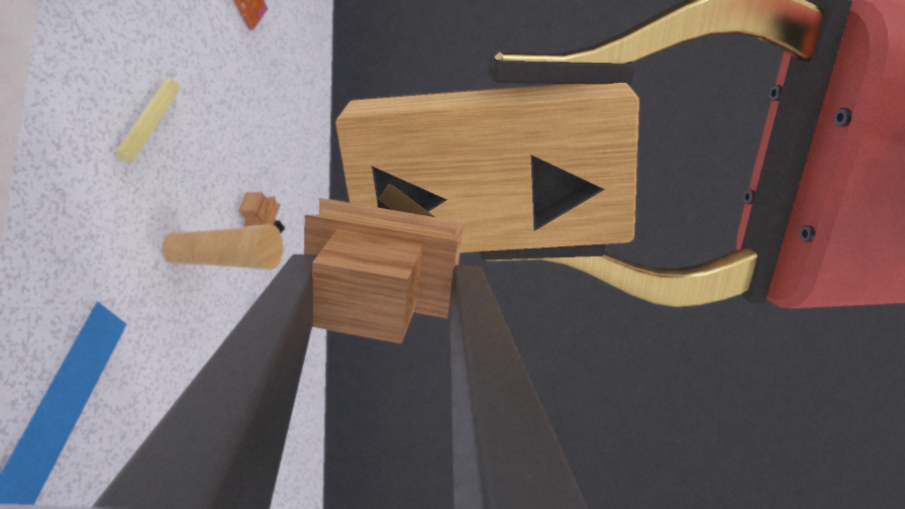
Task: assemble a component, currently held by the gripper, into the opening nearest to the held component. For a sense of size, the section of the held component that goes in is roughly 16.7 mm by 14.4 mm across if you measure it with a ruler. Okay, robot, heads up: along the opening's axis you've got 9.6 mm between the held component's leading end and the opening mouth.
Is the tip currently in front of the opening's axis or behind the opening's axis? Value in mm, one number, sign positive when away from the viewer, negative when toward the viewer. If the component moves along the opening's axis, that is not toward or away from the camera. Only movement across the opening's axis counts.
-1.7
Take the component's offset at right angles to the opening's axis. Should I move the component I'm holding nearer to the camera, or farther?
I should move it farther.
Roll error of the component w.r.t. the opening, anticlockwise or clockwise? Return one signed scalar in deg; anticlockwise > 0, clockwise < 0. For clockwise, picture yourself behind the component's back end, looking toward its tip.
-12
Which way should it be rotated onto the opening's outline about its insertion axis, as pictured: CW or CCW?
CCW
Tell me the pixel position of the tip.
x=406, y=214
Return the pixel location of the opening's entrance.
x=400, y=202
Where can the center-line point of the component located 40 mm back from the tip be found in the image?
x=363, y=293
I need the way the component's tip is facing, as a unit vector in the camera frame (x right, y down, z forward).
[0.14, -0.44, 0.89]
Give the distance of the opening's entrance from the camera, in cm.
17.7 cm
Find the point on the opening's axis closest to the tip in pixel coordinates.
x=396, y=217
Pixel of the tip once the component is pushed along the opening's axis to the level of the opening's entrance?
x=410, y=199
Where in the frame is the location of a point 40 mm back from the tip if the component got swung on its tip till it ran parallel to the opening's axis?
x=383, y=295
